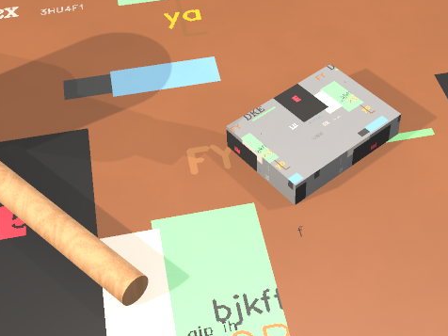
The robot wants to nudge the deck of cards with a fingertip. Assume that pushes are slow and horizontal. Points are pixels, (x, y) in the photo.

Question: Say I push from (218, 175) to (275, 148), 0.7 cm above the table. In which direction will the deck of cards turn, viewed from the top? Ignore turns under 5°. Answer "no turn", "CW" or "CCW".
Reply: no turn
